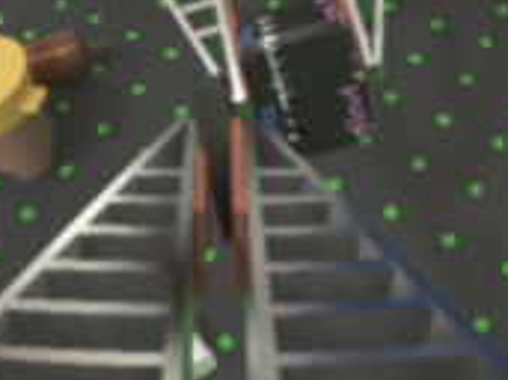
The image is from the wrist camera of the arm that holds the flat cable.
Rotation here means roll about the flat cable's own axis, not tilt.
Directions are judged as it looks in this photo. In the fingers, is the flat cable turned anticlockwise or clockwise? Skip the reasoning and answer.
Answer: anticlockwise
